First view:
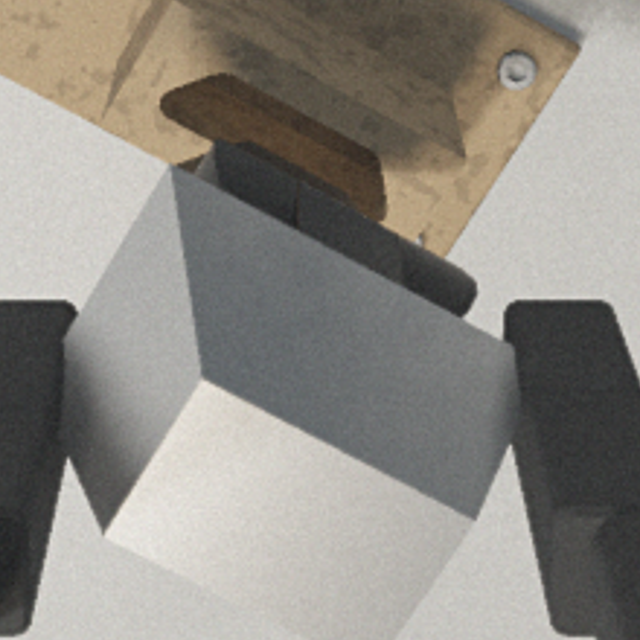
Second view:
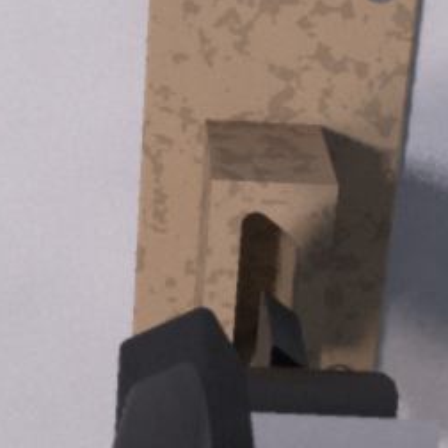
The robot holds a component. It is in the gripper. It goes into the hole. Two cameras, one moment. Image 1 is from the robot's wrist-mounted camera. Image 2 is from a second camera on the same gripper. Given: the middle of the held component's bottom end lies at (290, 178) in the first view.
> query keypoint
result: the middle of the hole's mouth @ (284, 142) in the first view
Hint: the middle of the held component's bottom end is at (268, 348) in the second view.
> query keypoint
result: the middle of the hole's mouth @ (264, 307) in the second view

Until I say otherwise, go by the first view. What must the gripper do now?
It's lined up and straight, so slide it straight in.
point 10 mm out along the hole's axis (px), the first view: (283, 182)
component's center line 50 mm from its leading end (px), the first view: (289, 465)
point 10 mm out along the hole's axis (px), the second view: (271, 351)
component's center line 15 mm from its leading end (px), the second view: (280, 423)
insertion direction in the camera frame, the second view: [0.01, -0.31, 0.95]
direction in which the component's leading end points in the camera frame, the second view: [0.01, -0.31, 0.95]
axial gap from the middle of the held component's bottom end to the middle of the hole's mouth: 8.0 mm
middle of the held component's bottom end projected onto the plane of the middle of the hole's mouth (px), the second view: (263, 313)
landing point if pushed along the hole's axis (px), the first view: (290, 146)
